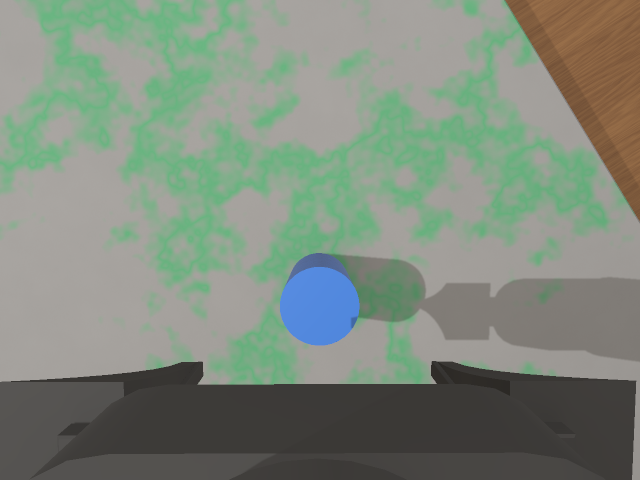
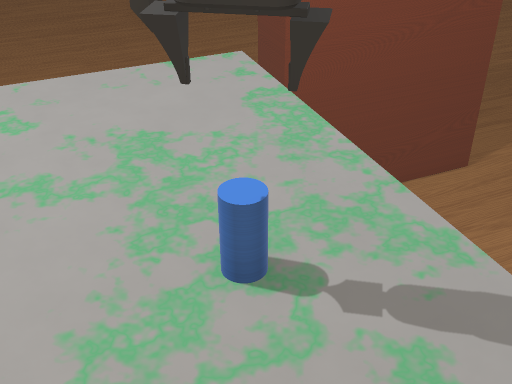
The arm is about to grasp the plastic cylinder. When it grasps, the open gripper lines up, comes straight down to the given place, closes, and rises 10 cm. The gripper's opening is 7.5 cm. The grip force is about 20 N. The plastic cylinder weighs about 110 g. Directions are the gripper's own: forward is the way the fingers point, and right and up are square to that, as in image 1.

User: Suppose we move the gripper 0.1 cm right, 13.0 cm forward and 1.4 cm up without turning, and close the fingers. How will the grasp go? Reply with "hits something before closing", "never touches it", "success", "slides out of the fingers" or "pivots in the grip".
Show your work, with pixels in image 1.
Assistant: Open fingertips: [257, 273] and [379, 273]
Their height above the table: 4.5 cm
Way in: clear.
The fingers overlap it by 3.7 cm from their tips.
Width at the pads: 3.7 cm
Once gripped, the pads press on it about 5° from head-on.
Weight: about 110 g
Center of mass: [319, 292], 1.3 cm horizontally from the middle of where it's gripped
The pads can hold that.
Answer: success

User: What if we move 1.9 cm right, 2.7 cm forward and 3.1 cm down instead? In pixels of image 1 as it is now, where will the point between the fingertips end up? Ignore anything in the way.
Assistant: [366, 421]

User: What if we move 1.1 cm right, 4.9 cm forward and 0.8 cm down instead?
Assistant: [341, 347]

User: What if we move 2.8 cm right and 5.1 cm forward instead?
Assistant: [381, 328]

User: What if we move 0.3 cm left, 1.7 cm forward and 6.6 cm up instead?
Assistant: [307, 170]
